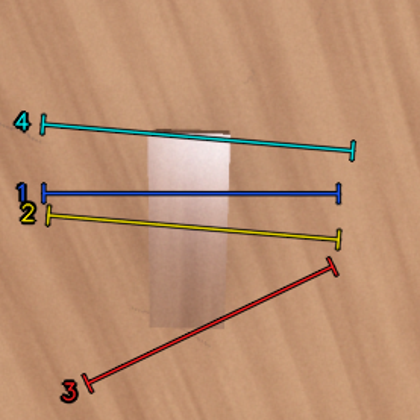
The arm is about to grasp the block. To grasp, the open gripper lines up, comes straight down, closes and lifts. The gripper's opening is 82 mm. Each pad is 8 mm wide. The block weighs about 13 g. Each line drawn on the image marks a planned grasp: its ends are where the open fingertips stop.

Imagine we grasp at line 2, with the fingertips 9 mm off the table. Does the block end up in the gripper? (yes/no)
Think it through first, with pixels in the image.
Open fingertips: (48, 215) and (338, 239)
Way in: clear.
The fingers overlap it by 11 mm from their tips.
Width at the pads: 20 mm
Once gripped, the pads press on it head-on.
Weight: about 13 g
Center of mass: (190, 227), 1 mm horizontally from the middle of where it's gripped
The pads can hold that.
Answer: yes
